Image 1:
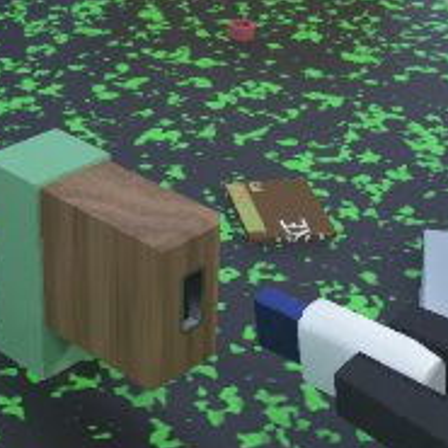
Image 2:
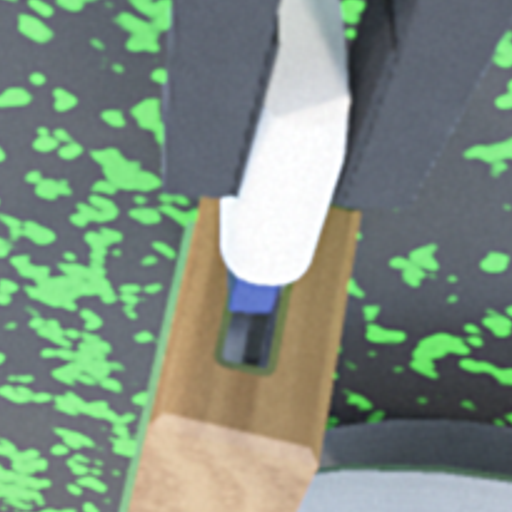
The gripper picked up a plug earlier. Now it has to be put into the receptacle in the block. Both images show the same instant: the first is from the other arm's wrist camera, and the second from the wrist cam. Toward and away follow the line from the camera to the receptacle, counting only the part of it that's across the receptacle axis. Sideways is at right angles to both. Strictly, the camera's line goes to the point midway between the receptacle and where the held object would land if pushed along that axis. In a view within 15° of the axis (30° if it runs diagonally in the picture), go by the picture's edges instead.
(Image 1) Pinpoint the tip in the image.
(262,315)

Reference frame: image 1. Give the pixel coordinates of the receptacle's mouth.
(192,300)

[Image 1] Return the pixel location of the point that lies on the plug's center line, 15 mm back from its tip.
(326,346)

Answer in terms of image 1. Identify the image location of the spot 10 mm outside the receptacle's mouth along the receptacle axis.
(230,320)

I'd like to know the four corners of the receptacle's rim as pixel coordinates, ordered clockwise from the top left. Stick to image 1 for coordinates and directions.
(184,278), (202,268), (200,321), (183,331)

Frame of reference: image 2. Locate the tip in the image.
(248,262)

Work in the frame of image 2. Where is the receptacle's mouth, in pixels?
(254,316)

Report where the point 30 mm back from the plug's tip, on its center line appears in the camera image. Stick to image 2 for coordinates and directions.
(290,102)

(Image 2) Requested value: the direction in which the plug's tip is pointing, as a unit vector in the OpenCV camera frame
[0.00, 0.51, 0.86]

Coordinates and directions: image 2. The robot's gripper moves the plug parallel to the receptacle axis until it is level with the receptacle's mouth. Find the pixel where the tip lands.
(227,332)

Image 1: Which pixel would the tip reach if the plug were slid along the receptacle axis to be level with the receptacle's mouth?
(201,283)

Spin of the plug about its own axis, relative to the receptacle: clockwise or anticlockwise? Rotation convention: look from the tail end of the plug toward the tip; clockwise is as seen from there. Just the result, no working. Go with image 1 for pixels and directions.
Anticlockwise

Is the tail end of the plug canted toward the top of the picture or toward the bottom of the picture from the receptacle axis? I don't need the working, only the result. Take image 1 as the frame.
Up

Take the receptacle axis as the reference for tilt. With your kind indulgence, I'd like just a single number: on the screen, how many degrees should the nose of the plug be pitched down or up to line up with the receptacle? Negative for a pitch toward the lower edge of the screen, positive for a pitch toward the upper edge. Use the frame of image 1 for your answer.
+2°

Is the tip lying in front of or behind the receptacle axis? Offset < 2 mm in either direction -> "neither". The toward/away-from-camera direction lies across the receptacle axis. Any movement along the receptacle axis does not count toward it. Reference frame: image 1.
neither

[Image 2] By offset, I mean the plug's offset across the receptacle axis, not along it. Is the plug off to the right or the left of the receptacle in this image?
The left

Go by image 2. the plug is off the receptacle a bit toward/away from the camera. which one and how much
toward, 3.0 mm

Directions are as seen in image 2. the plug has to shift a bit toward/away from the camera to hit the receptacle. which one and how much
away, 3.0 mm
